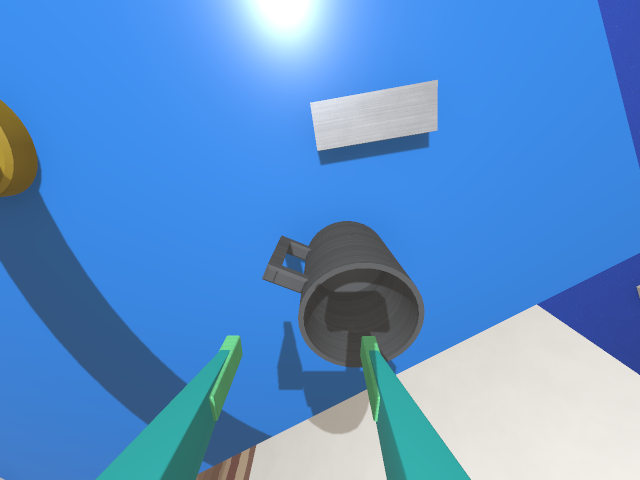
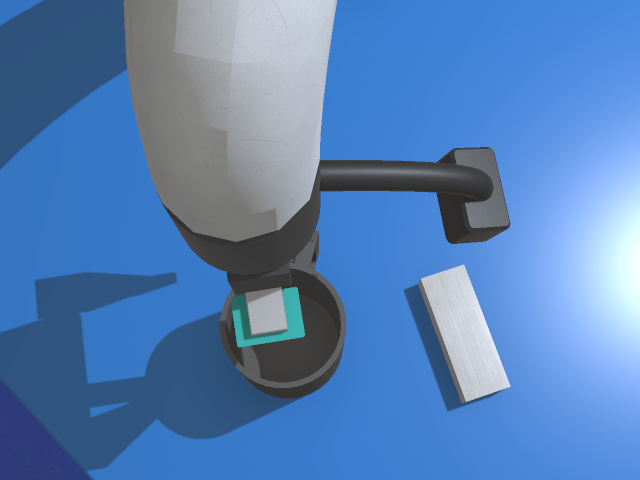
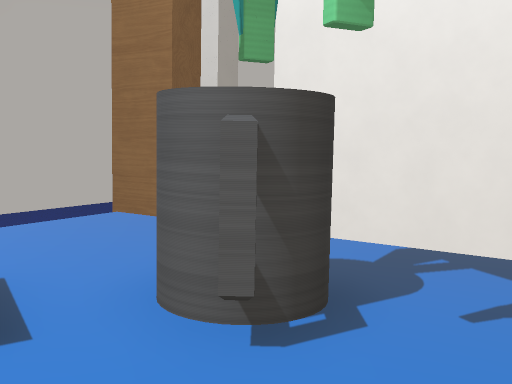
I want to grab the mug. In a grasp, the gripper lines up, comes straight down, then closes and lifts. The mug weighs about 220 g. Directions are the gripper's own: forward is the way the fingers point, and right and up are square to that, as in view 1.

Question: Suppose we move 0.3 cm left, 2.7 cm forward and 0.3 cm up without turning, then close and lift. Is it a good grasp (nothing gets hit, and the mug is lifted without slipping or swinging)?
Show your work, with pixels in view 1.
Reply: Open fingertips: (249, 311) and (350, 312)
Their height above the table: 8.2 cm
Way in: clear.
The fingers overlap it by 1.0 cm from their tips.
Width at the pads: 0.4 cm
Once gripped, the pads press on it head-on.
Weight: about 220 g
Center of mass: (344, 276), 3.2 cm horizontally from the middle of where it's gripped
The pads can hold that.
Answer: Yes

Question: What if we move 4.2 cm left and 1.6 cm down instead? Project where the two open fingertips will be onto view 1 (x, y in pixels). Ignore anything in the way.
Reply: (173, 366) and (287, 366)

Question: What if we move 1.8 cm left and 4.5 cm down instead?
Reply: (221, 401) and (328, 401)
